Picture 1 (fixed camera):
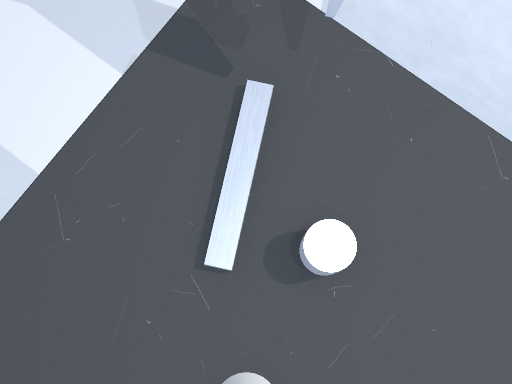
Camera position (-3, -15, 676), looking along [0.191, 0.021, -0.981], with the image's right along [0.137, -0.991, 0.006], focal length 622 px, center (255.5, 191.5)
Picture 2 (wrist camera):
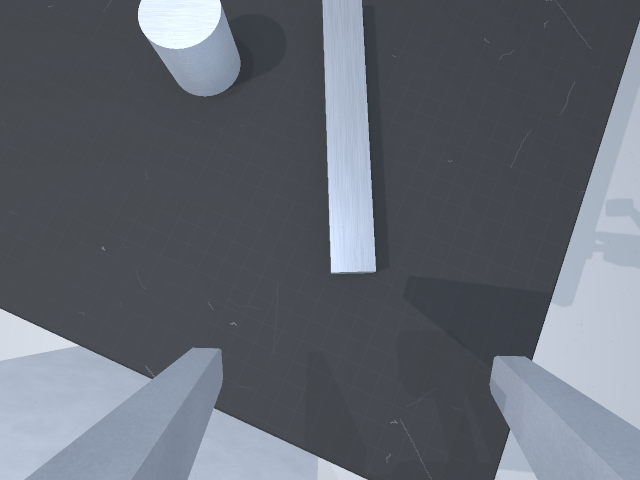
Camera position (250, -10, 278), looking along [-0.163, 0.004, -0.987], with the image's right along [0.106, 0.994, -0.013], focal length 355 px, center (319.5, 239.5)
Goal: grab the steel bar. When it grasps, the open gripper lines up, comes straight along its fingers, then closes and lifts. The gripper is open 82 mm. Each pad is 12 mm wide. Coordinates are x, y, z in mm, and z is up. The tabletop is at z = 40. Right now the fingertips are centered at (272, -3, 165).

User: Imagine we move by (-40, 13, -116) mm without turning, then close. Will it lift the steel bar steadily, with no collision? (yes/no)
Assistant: no

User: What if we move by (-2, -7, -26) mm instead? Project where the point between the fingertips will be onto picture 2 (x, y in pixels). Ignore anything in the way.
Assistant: (332, 351)

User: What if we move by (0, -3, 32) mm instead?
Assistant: (355, 397)

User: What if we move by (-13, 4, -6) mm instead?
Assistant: (361, 321)
